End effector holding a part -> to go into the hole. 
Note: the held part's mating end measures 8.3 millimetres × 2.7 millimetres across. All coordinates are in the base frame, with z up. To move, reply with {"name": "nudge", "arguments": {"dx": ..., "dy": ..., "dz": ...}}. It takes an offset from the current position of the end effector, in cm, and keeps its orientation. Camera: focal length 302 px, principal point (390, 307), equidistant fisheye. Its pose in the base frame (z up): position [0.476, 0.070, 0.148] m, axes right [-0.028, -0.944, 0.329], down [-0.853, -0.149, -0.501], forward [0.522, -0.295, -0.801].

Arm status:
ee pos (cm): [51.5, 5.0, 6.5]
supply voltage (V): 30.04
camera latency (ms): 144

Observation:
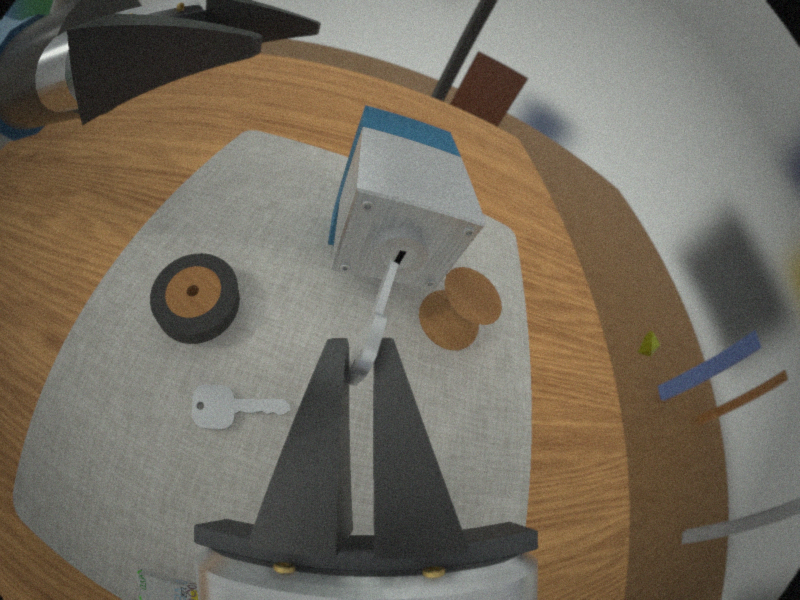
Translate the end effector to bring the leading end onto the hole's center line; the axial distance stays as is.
{"name": "nudge", "arguments": {"dx": 0.0, "dy": -0.4, "dz": -0.2}}
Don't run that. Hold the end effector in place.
{"name": "nudge", "arguments": {"dx": 0.0, "dy": 0.0, "dz": 0.0}}
